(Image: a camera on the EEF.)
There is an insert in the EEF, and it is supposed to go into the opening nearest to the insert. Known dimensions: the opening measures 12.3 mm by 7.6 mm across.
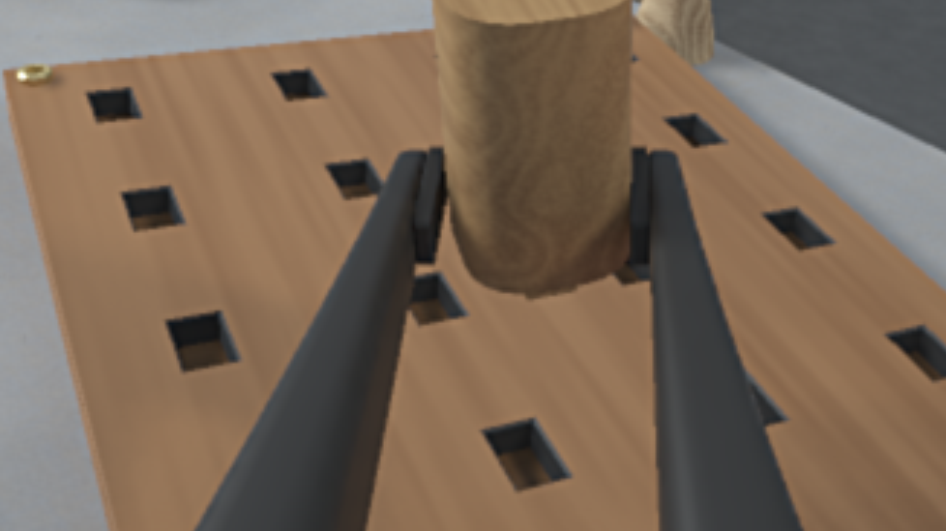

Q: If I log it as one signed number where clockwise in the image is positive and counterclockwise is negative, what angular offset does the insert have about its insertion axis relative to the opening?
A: 9°
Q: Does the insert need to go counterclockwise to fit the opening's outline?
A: Yes
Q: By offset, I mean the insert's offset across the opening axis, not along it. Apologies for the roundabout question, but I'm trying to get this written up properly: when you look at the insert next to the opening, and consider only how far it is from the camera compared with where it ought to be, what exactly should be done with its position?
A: Move it closer to the camera
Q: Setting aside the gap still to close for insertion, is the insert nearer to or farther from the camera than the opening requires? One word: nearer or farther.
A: farther
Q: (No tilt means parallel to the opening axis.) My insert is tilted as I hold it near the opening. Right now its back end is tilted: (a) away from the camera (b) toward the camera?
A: b
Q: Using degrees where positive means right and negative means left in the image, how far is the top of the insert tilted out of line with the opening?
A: -7°
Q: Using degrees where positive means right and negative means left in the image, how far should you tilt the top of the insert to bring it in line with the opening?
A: 7°
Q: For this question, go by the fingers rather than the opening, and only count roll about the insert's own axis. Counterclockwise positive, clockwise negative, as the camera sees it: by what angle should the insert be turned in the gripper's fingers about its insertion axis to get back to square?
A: -17°
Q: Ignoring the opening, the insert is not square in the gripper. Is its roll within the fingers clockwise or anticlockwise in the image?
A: Anticlockwise
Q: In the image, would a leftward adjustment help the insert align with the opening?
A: No
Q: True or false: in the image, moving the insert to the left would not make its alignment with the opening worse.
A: False
